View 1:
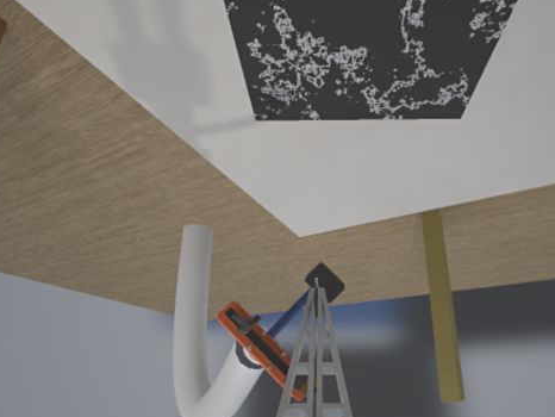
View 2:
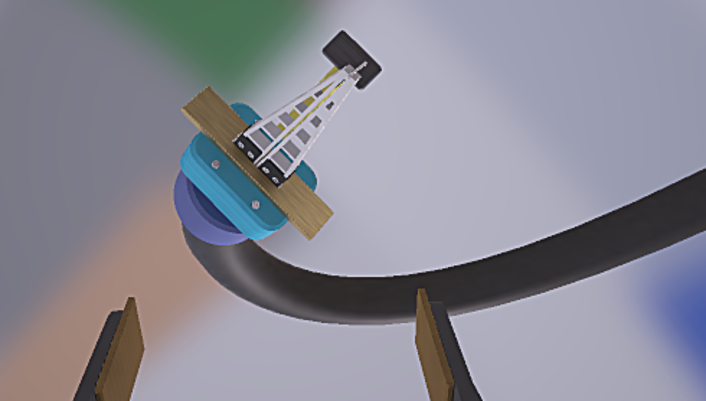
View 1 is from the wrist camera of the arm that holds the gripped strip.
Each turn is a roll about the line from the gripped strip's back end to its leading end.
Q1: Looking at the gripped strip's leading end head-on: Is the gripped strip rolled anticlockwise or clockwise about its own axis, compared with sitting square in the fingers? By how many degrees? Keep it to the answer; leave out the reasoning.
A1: Clockwise, 7°
